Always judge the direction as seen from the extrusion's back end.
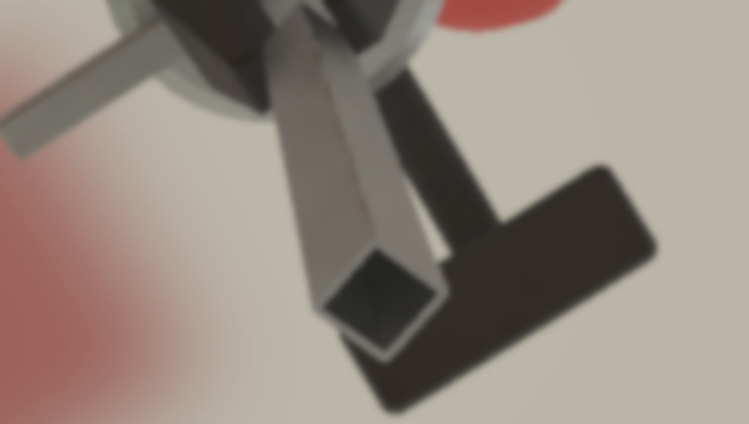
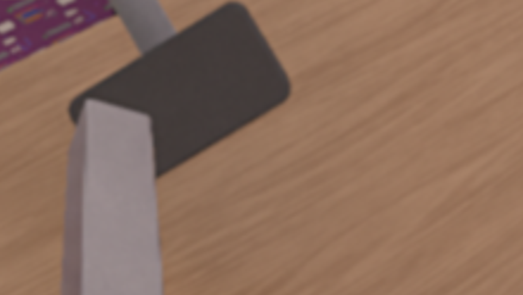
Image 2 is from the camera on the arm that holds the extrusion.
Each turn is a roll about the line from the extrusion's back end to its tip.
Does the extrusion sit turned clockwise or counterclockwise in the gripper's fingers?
Clockwise
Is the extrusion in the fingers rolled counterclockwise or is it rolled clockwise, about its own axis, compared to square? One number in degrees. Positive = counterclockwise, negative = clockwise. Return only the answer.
-19
